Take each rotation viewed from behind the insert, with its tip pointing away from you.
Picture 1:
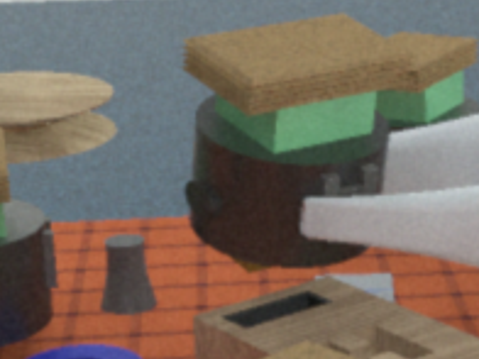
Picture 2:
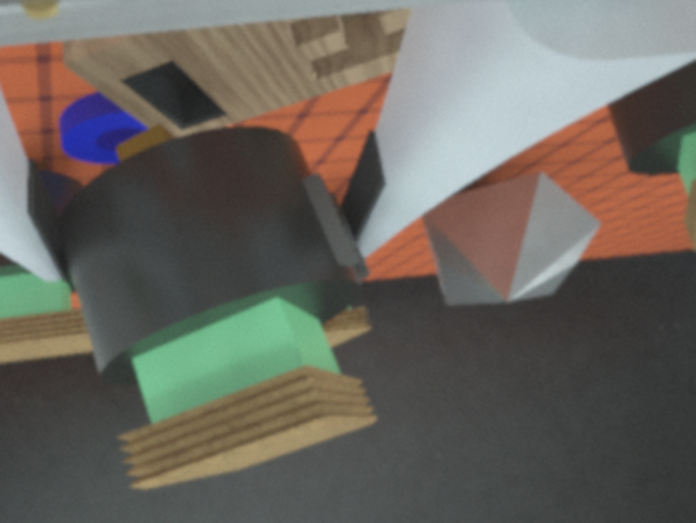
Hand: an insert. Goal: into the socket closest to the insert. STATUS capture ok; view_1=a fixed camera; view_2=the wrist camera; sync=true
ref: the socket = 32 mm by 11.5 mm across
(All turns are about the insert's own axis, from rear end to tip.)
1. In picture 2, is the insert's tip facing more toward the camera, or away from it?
away
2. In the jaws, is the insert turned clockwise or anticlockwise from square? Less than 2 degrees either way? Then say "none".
anticlockwise
